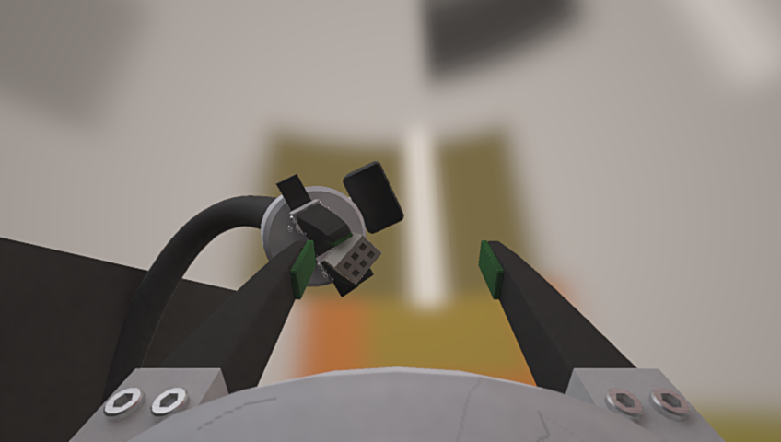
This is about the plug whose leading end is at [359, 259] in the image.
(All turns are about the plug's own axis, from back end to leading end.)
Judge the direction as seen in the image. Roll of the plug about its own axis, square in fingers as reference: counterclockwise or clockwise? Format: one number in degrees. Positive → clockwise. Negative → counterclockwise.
-19

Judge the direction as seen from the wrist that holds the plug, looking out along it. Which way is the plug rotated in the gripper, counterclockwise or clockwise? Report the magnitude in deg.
19° clockwise

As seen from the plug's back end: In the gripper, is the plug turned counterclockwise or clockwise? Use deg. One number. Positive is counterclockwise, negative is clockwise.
-19
